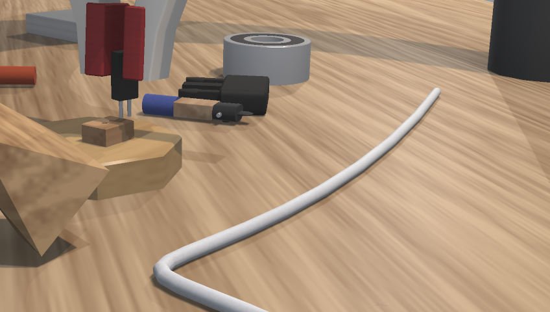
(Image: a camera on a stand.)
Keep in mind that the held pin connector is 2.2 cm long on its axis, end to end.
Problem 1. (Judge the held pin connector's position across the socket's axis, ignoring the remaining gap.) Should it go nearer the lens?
Yes

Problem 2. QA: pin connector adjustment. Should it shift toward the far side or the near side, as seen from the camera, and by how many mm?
Near side, 6 mm

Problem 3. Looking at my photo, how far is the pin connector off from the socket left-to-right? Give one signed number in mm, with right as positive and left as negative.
+6 mm

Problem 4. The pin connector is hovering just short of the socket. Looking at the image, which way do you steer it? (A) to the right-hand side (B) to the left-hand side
B
